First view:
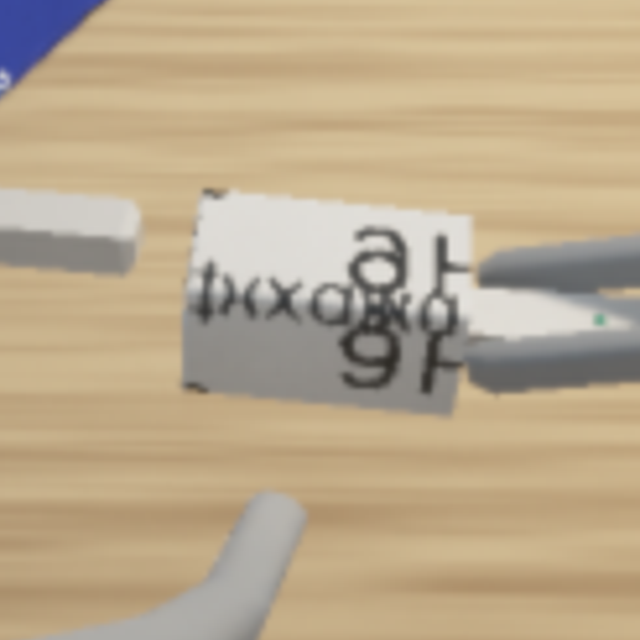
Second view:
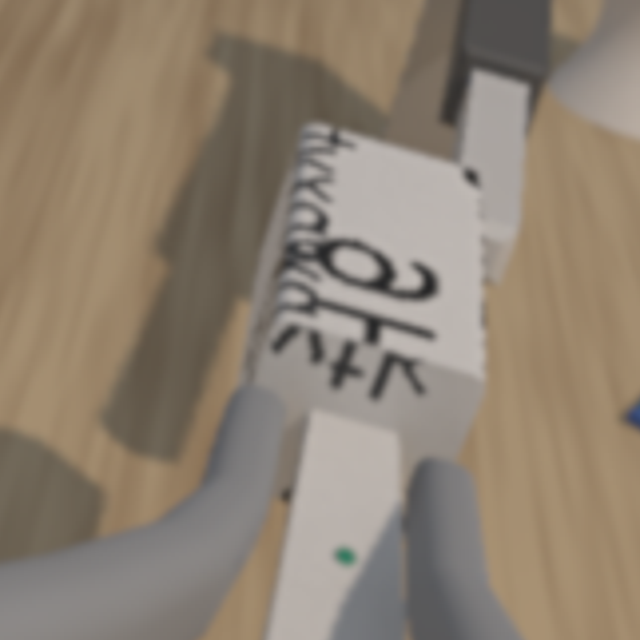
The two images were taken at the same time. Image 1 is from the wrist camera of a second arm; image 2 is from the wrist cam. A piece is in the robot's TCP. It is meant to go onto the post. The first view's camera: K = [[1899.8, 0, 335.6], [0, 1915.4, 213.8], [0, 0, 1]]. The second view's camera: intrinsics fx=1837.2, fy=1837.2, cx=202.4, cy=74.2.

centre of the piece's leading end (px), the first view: (190, 289)
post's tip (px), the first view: (138, 239)
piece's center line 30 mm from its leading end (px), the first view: (531, 323)
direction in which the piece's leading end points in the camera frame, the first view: [-0.99, -0.10, -0.01]
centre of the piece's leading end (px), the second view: (367, 220)
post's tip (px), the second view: (476, 253)
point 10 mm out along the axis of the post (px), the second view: (469, 315)
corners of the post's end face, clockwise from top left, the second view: (462, 230), (501, 242), (489, 277), (450, 265)
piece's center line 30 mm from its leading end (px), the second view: (345, 501)
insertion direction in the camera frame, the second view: [0.18, -0.34, 0.92]
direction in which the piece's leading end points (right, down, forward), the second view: [0.12, -0.46, 0.88]
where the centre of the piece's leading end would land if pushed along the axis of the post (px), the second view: (377, 181)
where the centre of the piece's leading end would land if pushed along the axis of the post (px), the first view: (112, 282)
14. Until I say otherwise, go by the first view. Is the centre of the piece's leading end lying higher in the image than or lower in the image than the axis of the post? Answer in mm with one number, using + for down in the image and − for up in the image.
4.0
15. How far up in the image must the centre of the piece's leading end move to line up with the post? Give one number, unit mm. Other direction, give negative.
4.0
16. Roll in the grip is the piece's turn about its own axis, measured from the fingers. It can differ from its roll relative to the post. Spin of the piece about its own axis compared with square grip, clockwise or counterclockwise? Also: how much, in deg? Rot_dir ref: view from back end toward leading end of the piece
counterclockwise, 2 degrees
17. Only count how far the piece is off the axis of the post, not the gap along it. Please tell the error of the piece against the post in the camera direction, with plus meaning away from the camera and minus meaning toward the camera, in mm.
-8.3 mm
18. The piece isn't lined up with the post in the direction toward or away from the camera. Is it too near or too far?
Too near
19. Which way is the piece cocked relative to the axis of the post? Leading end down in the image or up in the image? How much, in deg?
0 degrees
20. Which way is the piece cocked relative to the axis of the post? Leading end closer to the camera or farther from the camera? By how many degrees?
closer, 8 degrees
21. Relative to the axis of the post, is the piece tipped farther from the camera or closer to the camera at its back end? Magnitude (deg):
farther, 8 degrees
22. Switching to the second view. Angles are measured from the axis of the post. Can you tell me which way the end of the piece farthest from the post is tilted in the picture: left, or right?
Right
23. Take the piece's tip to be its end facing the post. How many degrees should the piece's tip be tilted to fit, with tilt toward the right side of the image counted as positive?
4°
